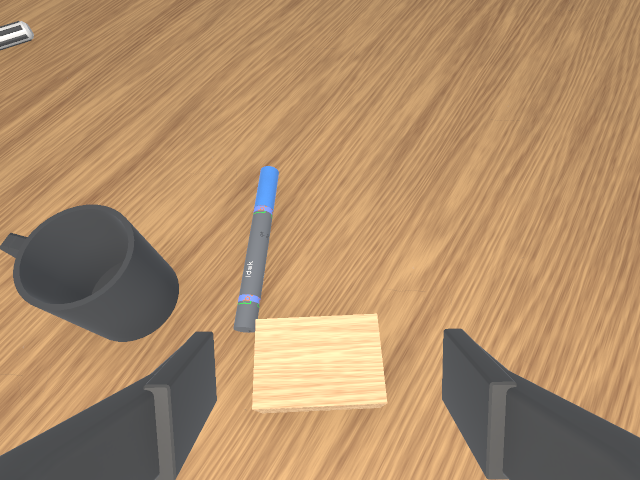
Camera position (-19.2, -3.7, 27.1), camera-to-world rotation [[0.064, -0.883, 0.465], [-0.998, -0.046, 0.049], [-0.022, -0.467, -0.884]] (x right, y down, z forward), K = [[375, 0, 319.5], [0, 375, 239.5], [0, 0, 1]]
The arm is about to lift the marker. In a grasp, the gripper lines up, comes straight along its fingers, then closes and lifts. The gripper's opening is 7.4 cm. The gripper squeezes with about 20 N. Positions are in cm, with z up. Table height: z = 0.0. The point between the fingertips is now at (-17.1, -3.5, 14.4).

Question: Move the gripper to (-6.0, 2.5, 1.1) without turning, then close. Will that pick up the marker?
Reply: Yes.

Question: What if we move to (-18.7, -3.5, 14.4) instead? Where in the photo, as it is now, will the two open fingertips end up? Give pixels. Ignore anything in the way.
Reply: (205, 423) and (446, 421)

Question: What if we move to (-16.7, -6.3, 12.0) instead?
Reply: (303, 372) and (496, 370)

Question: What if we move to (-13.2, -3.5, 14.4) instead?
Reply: (235, 259) and (432, 256)

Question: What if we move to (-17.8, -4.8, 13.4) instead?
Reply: (255, 396) and (474, 395)

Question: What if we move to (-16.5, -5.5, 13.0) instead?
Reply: (281, 360) and (486, 359)

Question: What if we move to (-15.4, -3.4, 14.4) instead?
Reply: (221, 318) and (434, 315)

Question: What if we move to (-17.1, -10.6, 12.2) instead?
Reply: (419, 388) and (622, 387)
